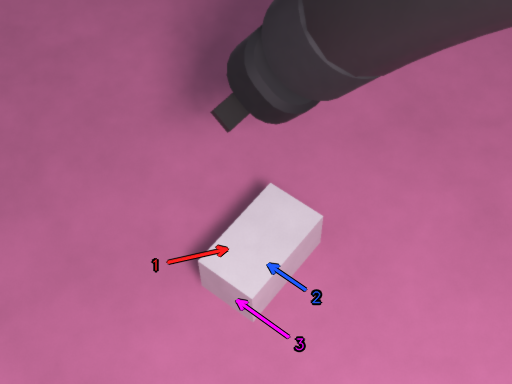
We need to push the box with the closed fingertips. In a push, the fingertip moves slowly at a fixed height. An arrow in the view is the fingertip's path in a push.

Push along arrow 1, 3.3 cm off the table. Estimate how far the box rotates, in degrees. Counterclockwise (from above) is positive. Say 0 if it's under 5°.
17
